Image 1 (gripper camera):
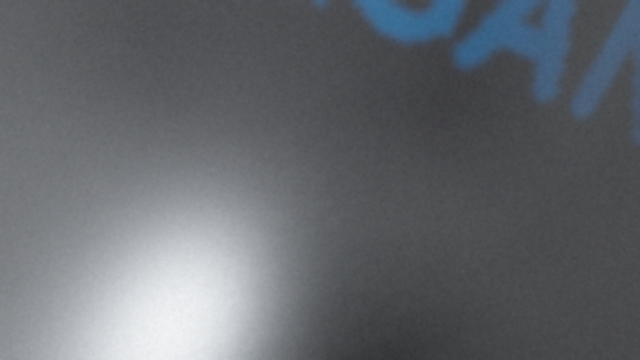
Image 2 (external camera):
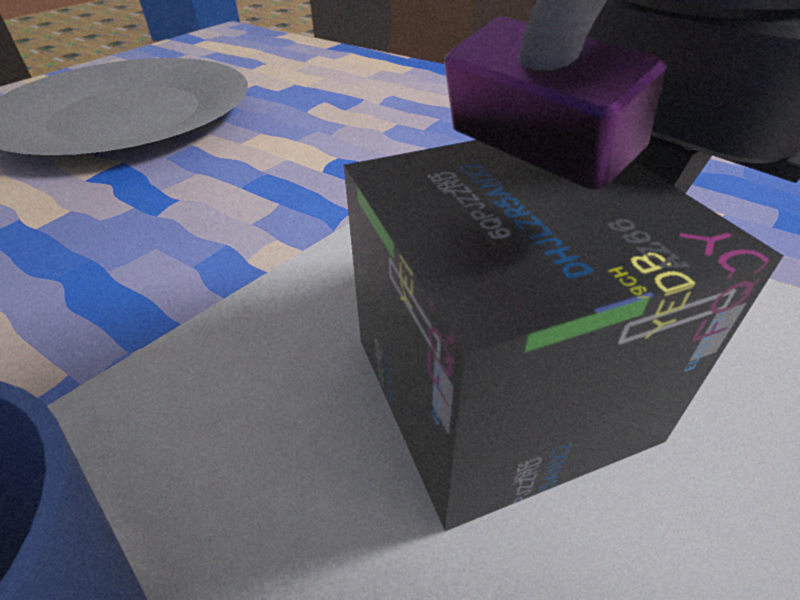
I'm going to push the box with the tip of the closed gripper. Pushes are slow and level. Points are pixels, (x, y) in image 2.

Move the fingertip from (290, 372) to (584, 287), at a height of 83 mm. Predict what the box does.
It slides, and turns counterclockwise by about 30° (seen from above).
